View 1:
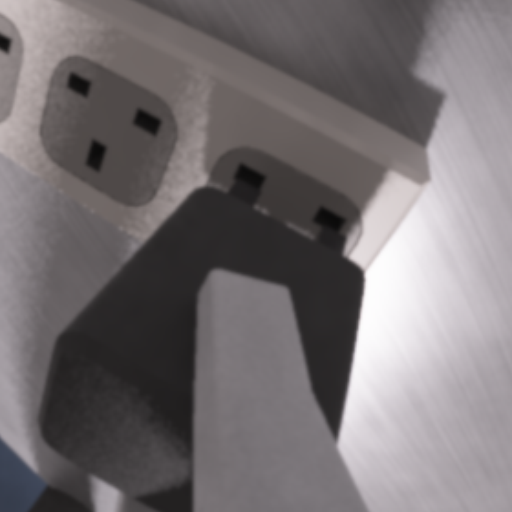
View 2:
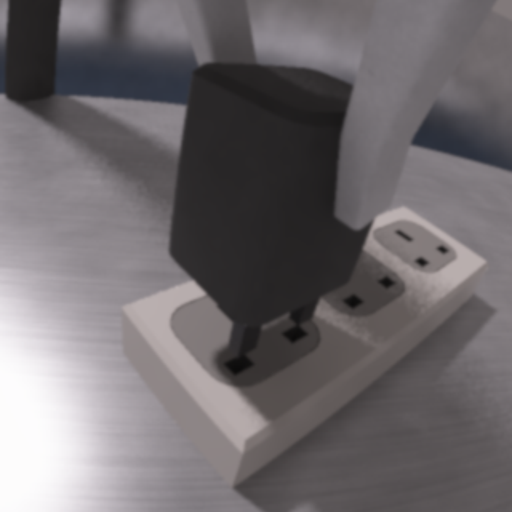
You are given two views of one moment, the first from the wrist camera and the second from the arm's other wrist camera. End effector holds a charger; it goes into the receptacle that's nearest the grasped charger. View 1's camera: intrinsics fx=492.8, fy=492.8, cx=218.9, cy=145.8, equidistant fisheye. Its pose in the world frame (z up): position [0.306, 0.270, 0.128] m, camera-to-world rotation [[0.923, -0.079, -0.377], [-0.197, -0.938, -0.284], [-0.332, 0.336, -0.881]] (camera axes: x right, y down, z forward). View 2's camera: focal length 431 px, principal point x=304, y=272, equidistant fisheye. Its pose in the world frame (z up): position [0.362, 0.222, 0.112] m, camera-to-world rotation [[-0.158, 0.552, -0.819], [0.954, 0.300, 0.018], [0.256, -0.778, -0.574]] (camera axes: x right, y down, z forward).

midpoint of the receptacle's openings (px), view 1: x=273, y=228
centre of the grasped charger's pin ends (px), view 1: x=272, y=244
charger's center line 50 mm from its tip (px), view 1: x=192, y=400
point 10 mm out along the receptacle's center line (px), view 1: x=262, y=248
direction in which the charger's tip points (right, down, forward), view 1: [0.33, -0.34, 0.88]
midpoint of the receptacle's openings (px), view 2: x=247, y=327
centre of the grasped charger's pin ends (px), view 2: x=250, y=312
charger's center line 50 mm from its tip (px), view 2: x=293, y=144
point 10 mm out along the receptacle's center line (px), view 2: x=253, y=302
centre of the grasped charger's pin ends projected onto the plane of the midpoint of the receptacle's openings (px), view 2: x=245, y=331
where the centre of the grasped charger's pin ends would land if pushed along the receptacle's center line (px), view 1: x=279, y=228
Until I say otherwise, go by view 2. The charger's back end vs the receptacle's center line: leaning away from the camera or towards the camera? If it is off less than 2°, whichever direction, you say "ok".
ok
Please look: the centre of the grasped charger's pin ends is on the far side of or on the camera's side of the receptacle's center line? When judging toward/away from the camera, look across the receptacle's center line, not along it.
camera's side
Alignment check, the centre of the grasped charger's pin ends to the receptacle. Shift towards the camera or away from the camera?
away
